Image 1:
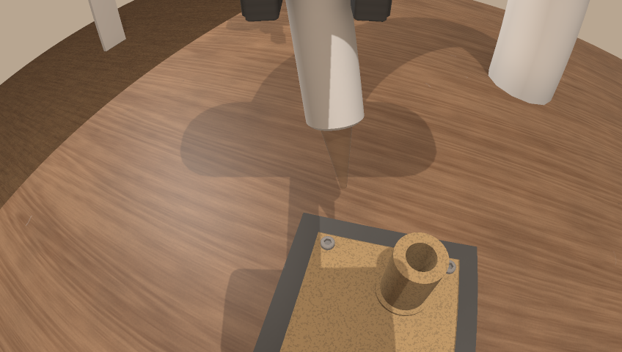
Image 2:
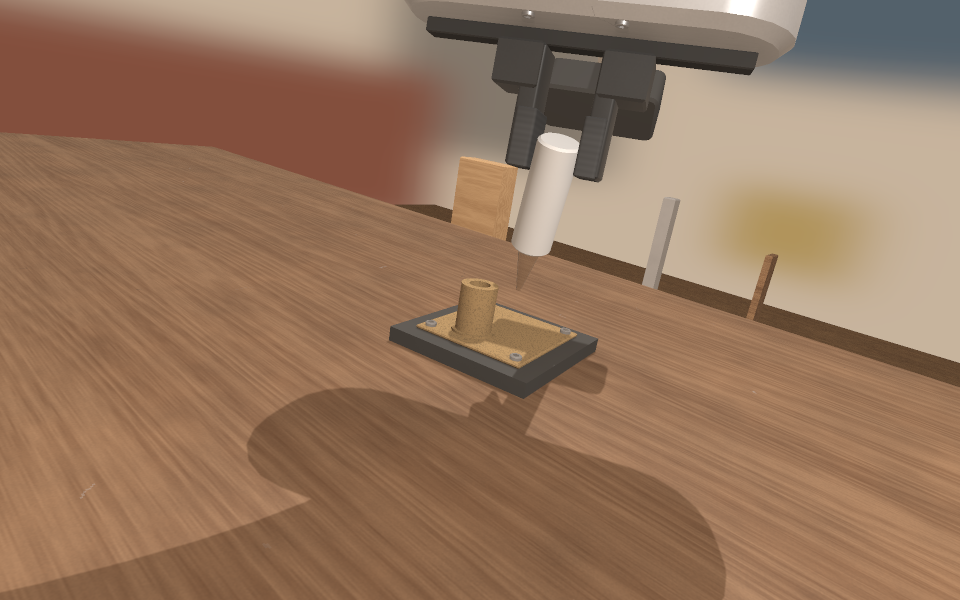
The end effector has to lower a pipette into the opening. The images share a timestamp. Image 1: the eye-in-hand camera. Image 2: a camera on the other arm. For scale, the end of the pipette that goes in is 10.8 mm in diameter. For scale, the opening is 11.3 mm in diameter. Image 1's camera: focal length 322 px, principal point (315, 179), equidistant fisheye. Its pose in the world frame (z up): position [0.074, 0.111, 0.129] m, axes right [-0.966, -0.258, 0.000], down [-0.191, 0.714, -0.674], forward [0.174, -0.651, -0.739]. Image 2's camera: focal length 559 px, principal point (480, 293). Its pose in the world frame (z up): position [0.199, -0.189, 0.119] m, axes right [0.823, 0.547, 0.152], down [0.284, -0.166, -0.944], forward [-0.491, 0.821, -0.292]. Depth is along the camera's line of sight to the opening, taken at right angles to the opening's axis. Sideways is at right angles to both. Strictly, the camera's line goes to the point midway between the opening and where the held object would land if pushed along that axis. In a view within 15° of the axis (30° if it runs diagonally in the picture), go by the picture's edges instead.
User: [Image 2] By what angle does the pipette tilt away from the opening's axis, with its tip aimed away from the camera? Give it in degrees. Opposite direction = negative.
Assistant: 19

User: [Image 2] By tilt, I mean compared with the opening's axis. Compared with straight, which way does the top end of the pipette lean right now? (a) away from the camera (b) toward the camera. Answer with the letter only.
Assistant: b

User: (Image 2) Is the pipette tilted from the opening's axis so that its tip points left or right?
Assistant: left

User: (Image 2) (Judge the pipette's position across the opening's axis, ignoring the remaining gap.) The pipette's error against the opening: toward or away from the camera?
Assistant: Toward
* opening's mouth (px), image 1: (421, 256)
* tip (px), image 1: (343, 187)
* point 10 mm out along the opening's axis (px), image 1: (430, 241)
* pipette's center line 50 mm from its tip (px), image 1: (324, 37)
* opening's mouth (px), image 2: (480, 284)
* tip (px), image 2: (518, 289)
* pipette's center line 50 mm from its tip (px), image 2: (545, 195)
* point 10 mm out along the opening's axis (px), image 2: (483, 265)
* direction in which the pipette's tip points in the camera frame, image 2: [-0.19, 0.79, 0.59]
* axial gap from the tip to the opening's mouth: 8.8 mm
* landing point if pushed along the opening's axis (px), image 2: (515, 306)
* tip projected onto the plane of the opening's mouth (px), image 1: (342, 203)
